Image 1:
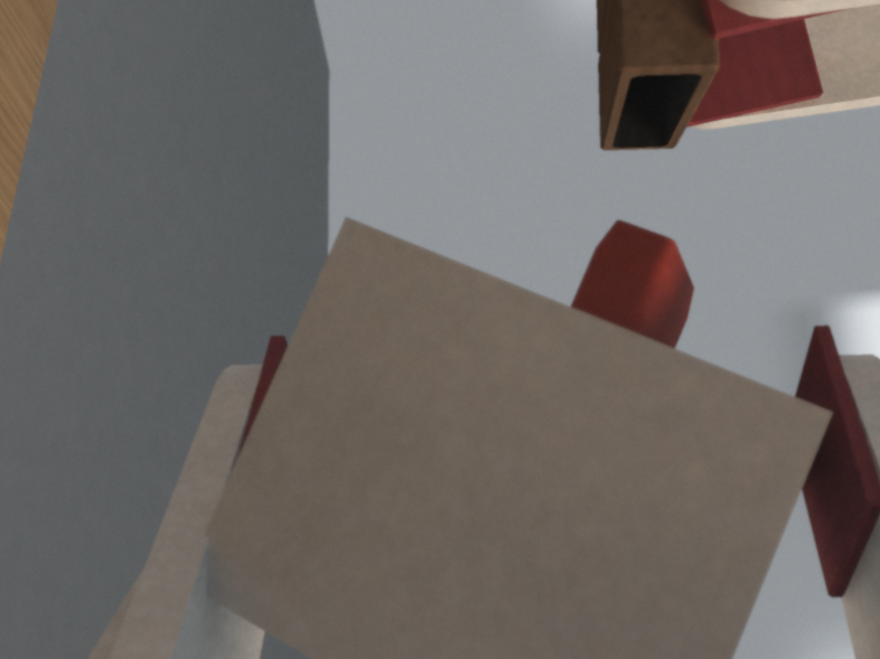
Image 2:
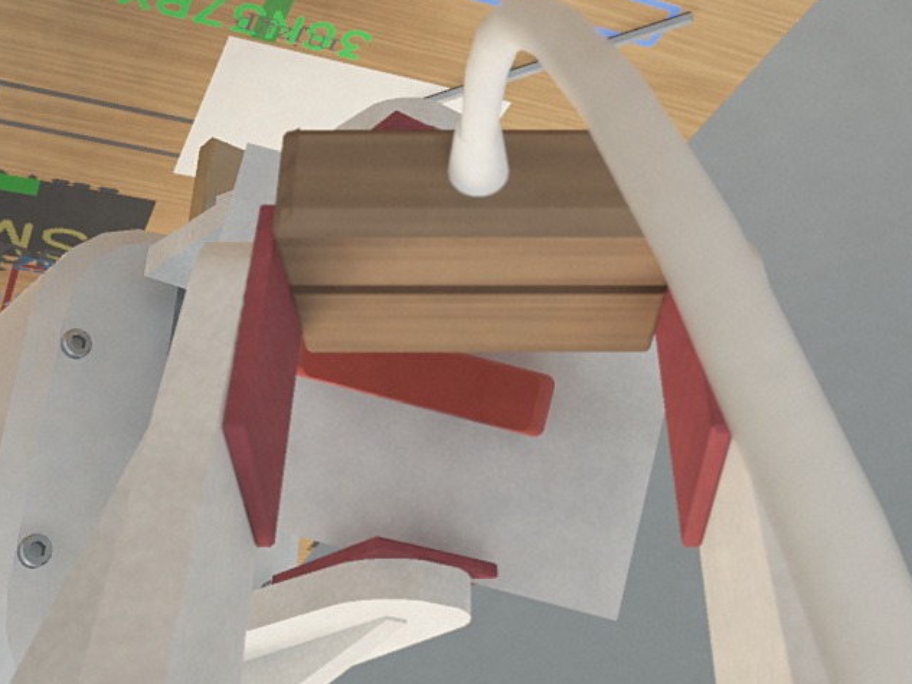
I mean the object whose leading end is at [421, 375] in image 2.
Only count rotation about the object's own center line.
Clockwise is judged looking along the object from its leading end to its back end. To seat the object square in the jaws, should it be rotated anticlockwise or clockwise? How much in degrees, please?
Anticlockwise, 14°

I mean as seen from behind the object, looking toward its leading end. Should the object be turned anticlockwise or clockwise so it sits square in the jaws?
Clockwise
